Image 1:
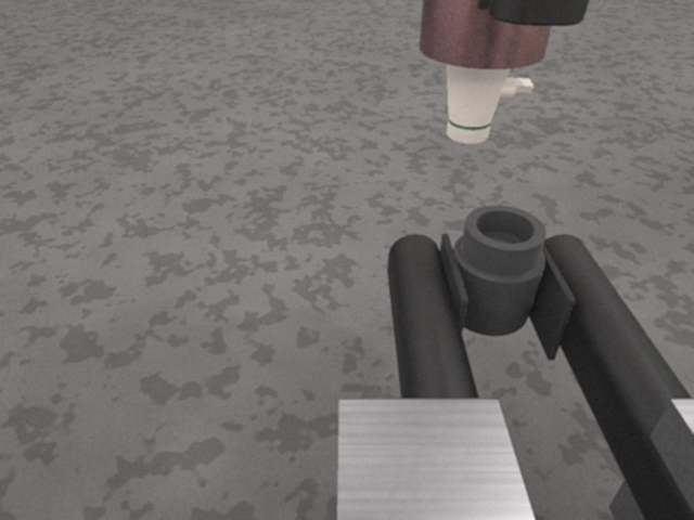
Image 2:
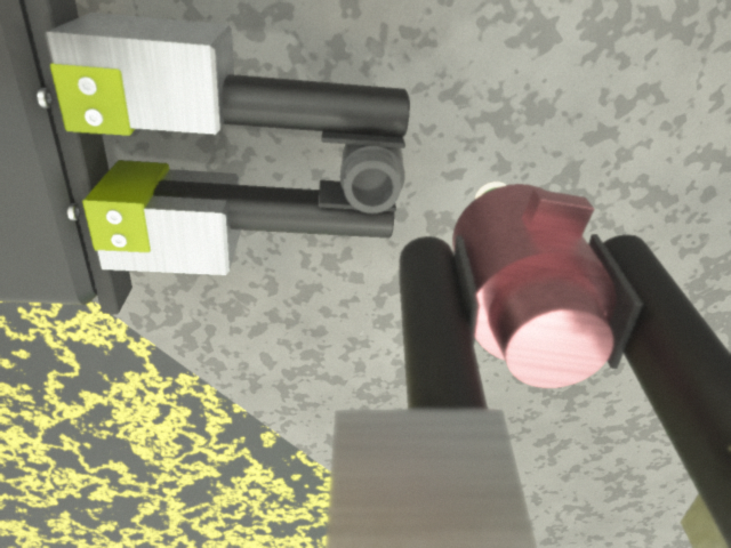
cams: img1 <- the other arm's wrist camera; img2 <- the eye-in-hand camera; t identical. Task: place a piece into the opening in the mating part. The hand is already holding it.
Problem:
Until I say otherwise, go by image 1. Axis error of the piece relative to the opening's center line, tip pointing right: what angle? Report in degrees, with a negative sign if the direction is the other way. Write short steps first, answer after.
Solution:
Tip at (467, 135)
20 mm back along its center line: (479, 54)
If it were straight, that would be at (479, 54)
The difference has a component of 0.0 px left
At about 4.4 px/mm, that's 0.0 / 4.4 = 0.0 mm
Its rear end leans asin(0.0 / 20) = 0° that way
Answer: 0
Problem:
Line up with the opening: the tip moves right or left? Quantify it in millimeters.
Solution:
12.3 mm right
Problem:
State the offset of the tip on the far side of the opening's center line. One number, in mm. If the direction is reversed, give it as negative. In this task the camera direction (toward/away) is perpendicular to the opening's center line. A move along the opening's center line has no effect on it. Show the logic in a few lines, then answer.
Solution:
Image 1: tip at (467, 135), opening at (505, 226)
Image 2: tip at (493, 198), opening at (372, 187)
Let g be the gap along the axis, d the offset away from image 1's camera, and s the offset to the right in image 1
s ≈ -12.3 mm
In image 1 it looks 21.0 mm out along the axis: 0.84 g + 0.55 d + 0.04 s = 21.0
In image 2 it looks 34.0 mm across the axis (right is positive): 0.92 d - 0.39 s = 34.0
Solving: g = 4.8 mm, d = 31.7 mm
Answer: 31.7
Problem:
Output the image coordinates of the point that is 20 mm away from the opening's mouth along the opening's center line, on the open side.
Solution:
(526, 138)
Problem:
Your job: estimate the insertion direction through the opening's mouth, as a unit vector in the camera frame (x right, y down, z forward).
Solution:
[0.00, 0.78, 0.63]
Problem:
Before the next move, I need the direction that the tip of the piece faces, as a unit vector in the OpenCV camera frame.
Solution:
[0.00, 0.78, 0.63]
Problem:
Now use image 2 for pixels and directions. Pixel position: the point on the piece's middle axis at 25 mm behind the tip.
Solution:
(513, 244)
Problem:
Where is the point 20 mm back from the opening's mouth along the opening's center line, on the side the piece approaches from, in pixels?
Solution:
(372, 221)
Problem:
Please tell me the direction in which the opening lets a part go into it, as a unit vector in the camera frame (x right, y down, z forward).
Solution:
[0.01, -0.57, 0.82]
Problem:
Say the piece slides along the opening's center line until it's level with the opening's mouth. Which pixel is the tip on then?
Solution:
(490, 191)
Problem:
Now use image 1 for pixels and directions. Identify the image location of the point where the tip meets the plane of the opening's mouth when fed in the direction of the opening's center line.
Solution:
(464, 152)
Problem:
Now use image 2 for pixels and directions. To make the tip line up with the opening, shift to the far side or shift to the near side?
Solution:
near side
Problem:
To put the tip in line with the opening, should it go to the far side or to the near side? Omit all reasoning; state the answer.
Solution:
near side
